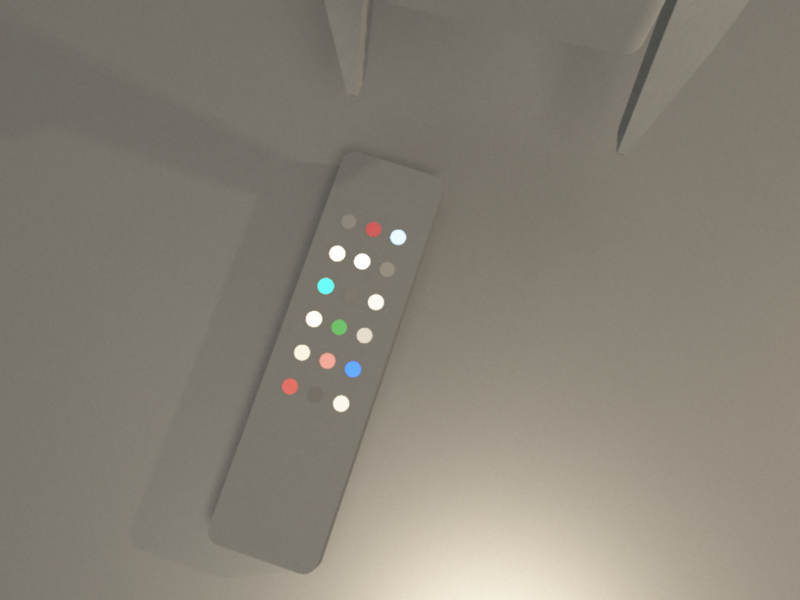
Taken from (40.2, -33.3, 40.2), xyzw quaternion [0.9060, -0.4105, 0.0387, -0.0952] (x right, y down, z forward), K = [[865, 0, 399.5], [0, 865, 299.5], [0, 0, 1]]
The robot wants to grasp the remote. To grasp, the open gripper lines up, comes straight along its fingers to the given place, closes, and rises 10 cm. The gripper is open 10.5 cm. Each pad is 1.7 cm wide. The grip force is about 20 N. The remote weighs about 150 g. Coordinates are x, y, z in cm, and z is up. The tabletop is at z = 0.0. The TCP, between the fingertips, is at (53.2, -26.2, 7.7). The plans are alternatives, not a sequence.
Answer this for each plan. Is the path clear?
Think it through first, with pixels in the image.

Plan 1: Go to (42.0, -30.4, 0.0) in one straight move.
Path of the gripper's tip: (487, 114) to (385, 409)
Height above the table: 7.7 cm to 0.0 cm
After 10.0 cm, a finger hits the remote at (298, 292).
Answer: No

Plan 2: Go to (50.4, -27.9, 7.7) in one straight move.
Path of the gripper's tip: (487, 114) to (474, 189)
Height above the table: 7.7 cm to 7.7 cm
Nothing is in the way.
Answer: Yes

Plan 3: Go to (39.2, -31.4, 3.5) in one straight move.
Path of the gripper's tip: (487, 114) to (358, 469)
Height above the table: 7.7 cm to 3.5 cm
Nothing is in the way.
Answer: Yes
